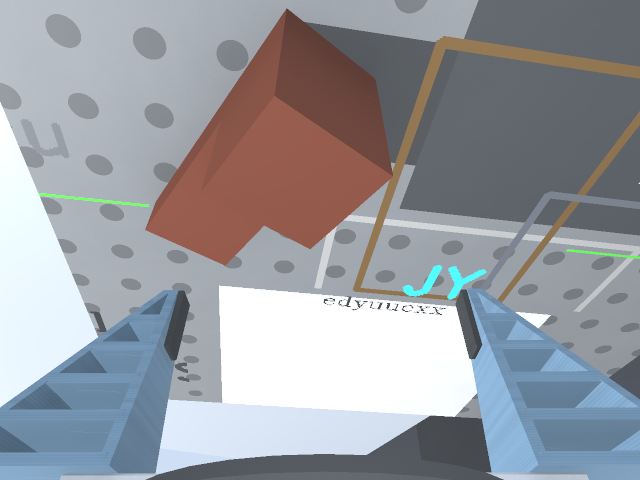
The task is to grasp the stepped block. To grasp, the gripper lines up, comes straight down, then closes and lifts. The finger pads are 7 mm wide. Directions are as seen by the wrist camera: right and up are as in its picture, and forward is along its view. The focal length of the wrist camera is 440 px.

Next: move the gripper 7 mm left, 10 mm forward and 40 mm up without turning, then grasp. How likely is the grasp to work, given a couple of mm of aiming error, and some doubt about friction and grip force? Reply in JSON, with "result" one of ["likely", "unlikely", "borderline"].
{"result": "borderline"}
